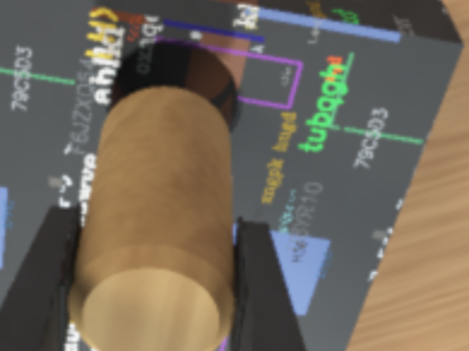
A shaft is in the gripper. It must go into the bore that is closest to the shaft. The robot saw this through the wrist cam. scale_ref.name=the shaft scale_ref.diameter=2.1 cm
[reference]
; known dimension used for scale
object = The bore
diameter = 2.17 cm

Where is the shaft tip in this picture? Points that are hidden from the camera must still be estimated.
(166, 138)

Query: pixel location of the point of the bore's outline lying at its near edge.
(179, 43)

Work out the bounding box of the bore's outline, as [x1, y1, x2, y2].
[109, 42, 237, 156]

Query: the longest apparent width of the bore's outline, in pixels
129 px

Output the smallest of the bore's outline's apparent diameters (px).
113 px

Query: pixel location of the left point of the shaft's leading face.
(114, 133)

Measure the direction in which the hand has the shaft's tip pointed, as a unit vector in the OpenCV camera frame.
[0.03, -0.57, 0.82]

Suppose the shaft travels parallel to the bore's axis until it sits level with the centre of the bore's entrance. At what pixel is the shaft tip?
(168, 118)

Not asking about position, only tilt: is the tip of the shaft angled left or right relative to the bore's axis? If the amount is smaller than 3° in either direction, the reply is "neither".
neither

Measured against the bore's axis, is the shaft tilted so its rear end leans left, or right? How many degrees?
Right, 1°

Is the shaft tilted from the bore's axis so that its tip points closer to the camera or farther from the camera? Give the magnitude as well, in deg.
0°

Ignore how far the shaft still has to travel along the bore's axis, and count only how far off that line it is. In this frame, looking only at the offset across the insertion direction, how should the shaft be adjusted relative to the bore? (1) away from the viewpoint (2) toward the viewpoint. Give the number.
2

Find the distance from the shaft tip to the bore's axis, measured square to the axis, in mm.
3 mm
